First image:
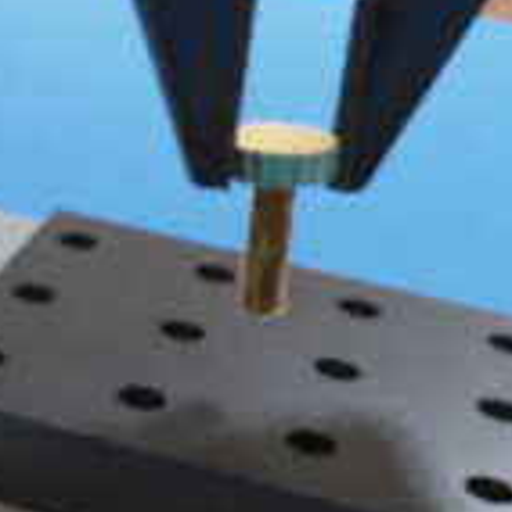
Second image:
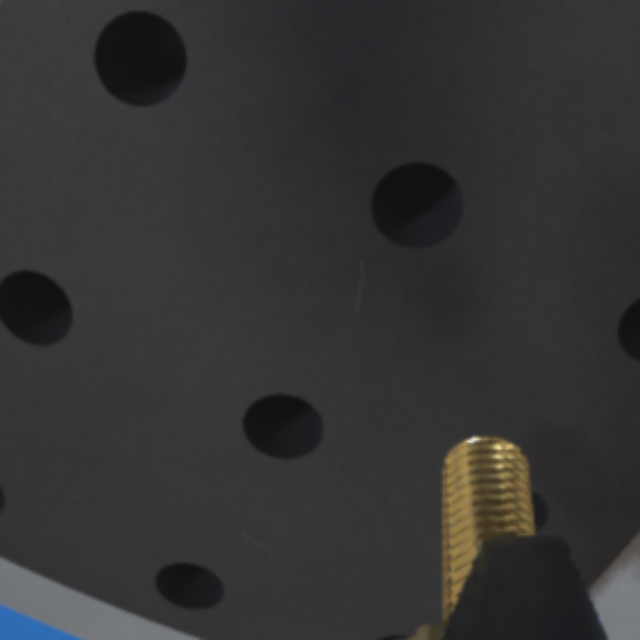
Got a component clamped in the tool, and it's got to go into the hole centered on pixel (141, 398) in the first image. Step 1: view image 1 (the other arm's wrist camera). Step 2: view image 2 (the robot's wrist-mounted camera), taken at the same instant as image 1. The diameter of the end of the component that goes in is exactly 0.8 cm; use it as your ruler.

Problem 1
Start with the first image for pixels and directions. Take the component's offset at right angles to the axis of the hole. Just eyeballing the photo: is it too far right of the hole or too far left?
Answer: It's too far right.
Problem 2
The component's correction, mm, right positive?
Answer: -17 mm
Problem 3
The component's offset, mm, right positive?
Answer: 17 mm
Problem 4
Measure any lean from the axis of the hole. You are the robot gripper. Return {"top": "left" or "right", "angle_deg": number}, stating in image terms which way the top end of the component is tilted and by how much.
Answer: {"top": "left", "angle_deg": 6}
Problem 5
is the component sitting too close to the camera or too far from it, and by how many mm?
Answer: too far from the camera, 13 mm
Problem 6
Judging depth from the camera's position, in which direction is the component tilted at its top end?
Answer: Away from the camera's position
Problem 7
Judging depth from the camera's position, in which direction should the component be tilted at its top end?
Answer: Toward the camera's position
